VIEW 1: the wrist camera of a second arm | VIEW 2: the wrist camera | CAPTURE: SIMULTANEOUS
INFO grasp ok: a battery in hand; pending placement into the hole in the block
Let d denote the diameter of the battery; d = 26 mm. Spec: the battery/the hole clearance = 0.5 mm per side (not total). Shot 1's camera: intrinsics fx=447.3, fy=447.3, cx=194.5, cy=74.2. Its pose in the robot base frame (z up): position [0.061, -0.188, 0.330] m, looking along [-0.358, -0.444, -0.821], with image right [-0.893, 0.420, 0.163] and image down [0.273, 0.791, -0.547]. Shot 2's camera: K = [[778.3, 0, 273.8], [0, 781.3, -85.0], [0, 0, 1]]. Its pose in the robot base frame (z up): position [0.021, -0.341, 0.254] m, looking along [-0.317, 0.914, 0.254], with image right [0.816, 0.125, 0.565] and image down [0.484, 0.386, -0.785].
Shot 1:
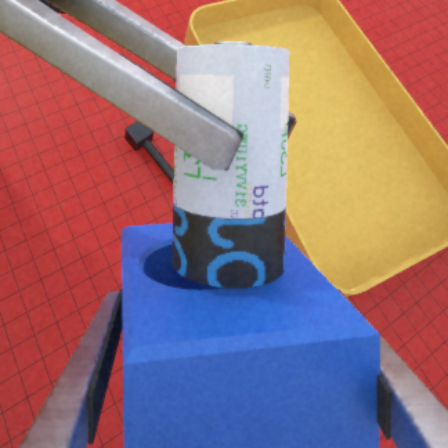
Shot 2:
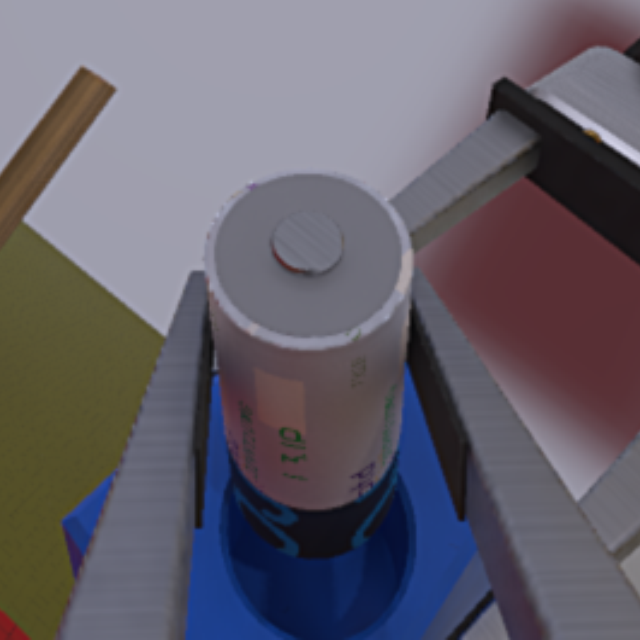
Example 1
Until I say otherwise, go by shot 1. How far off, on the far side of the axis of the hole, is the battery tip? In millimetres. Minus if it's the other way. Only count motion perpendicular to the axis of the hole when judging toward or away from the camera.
-4
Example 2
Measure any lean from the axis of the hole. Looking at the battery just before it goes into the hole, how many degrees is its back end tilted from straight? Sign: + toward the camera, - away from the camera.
-3°
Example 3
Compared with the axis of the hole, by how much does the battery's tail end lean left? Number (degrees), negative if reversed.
-1
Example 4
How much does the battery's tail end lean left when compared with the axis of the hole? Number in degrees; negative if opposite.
-1
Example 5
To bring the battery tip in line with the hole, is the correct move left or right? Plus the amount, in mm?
left, 7 mm
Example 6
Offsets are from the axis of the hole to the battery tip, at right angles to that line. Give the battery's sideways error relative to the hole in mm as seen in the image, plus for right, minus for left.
+7 mm
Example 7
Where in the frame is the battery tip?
[227, 263]
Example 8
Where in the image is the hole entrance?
[199, 259]
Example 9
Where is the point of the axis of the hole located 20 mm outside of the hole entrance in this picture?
[199, 177]
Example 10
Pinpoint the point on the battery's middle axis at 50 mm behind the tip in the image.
[232, 48]
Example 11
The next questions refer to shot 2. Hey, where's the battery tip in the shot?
[313, 460]
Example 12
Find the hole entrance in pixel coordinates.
[317, 520]
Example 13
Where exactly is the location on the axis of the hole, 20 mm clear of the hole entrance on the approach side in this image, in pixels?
[324, 446]
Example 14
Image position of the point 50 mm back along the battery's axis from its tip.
[307, 246]
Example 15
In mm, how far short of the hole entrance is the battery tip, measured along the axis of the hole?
1 mm
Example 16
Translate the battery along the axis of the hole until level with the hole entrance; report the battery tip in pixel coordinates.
[313, 462]
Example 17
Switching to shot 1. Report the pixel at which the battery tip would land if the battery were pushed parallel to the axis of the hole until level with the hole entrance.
[227, 267]
